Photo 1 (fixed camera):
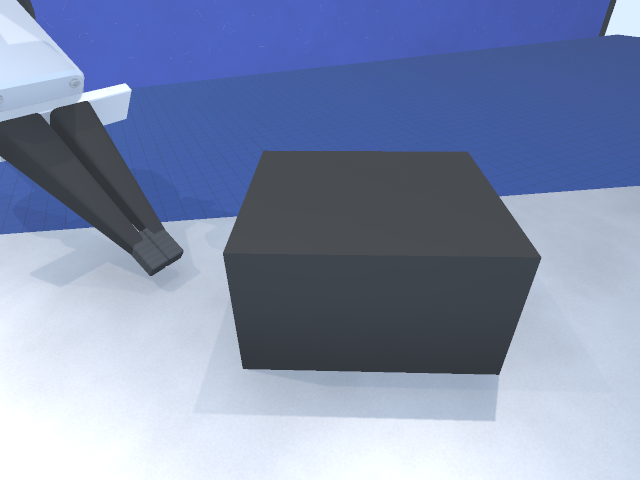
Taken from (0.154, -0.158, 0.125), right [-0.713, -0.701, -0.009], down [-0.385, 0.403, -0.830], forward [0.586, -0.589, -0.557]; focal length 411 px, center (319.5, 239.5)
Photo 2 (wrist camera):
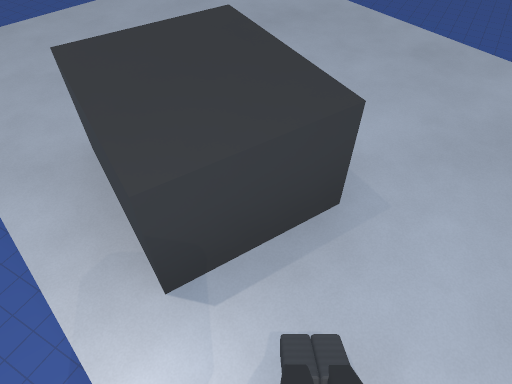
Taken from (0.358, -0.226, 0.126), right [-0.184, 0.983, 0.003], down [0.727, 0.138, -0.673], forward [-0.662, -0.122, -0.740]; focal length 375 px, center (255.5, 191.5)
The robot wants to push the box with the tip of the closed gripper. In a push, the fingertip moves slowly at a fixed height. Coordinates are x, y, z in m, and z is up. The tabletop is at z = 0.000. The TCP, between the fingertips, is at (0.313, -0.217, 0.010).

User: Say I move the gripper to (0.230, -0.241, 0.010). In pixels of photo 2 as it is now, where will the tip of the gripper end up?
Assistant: (273, 154)

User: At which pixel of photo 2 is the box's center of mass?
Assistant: (201, 129)

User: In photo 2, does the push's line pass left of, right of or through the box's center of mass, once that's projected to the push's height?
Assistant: Right of it

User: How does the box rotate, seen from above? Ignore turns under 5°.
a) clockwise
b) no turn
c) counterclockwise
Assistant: c
